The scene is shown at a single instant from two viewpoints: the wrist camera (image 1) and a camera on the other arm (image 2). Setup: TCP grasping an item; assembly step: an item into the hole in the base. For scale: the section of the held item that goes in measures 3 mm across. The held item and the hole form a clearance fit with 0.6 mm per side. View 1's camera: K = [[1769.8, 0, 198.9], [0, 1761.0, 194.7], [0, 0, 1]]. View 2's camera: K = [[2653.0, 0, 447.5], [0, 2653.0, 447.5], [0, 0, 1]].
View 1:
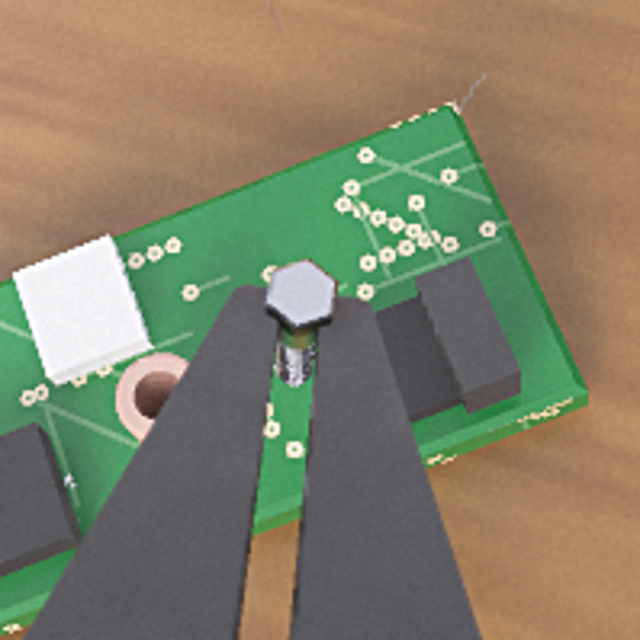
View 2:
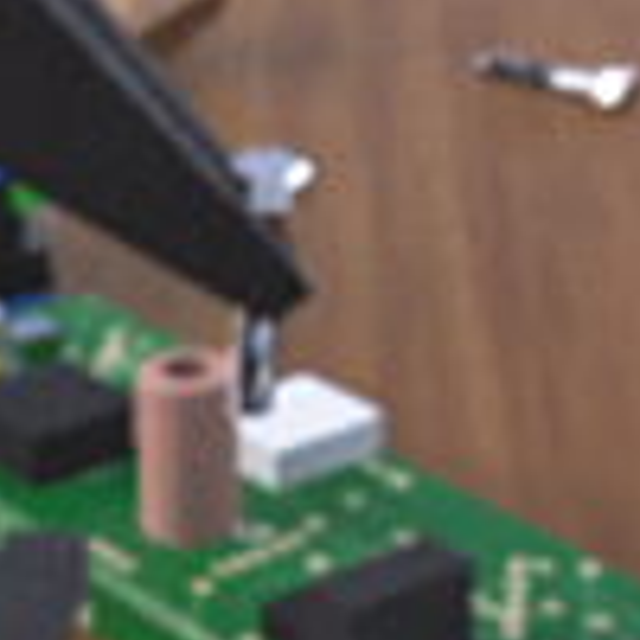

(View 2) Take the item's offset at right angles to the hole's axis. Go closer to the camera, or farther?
Farther.
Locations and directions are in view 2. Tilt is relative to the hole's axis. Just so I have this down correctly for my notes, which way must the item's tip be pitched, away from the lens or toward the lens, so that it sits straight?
Toward
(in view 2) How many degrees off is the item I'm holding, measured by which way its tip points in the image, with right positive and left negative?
-4°
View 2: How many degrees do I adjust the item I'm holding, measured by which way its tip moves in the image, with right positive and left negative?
4°
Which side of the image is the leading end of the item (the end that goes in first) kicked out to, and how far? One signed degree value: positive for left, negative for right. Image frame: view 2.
4°
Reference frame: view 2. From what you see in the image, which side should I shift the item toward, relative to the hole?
The left
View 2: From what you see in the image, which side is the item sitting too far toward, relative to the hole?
The right
